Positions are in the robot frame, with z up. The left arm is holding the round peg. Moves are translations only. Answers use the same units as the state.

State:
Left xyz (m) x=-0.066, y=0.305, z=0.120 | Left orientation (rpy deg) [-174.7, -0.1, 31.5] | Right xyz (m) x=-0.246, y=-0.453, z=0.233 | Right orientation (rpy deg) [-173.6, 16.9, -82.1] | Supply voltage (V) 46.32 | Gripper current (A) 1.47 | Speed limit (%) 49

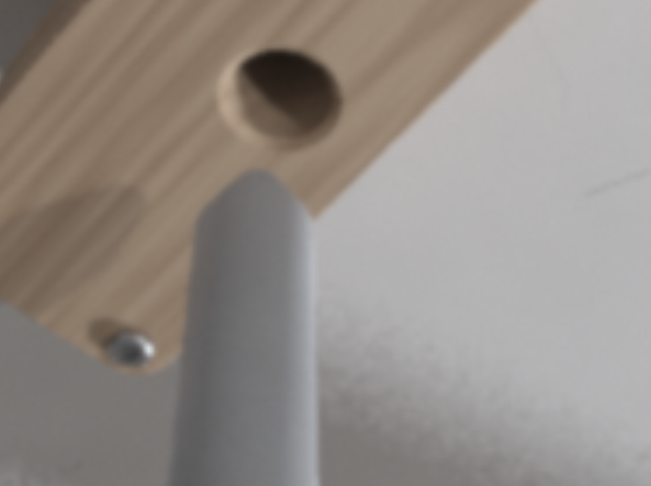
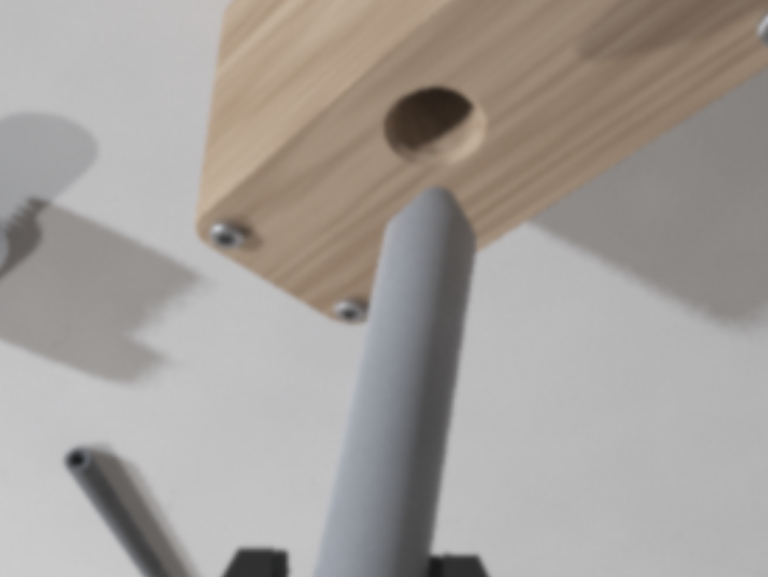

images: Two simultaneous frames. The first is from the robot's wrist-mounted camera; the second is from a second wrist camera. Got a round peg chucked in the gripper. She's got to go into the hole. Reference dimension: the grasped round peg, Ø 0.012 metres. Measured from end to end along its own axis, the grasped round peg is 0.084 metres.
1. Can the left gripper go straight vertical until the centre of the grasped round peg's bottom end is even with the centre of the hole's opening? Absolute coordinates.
x=-0.066, y=0.305, z=0.104

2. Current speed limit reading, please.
49%

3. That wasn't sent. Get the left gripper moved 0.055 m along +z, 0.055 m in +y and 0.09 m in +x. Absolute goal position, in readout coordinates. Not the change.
x=0.024, y=0.360, z=0.175
